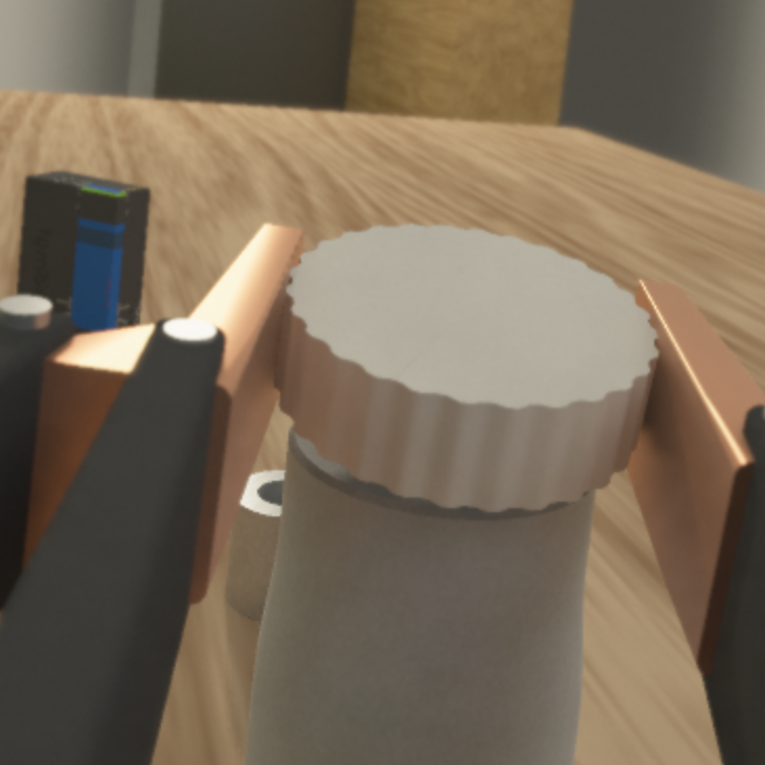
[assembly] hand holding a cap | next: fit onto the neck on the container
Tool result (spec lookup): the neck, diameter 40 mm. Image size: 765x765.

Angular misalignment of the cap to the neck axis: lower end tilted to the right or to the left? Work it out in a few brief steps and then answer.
Lower end at [457, 393]
10 mm back along its center line: [469, 322]
If it were straight, that would be at [465, 315]
The difference has a component of 4.7 px to the right
At about 8.1 px/mm, that's 4.7 / 8.1 = 0.6 mm
Its tail end leans asin(0.6 / 10) = 3° that way, so its lower end points to the left
Answer: left
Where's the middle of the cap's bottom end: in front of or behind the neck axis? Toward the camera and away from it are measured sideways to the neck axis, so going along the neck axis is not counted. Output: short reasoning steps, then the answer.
Lower end at [457, 393], neck at [444, 440]
Gap along the axis ≈ 7.6 mm
Pushed straight on, it lands at [450, 451]
Its miss has a component of 10.9 px toward the viewer
Scale that way ≈ 3.14 px/mm
Offset = 10.9 / 3.14 = 3.5 mm
Answer: in front
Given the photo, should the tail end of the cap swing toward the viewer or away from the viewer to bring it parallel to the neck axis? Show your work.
If it were straight, the cap would be seen about 70° from end-on
It's seen about 59° from end-on
Its tail end leans 70 - 59 = 11° toward the viewer, so its lower end points away from the viewer
Answer: away
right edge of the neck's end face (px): [592, 458]
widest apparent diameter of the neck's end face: 299 px
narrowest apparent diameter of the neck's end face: 119 px
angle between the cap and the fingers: 82°
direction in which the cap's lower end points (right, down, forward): [-0.15, 0.95, 0.28]
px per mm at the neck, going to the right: 7.8
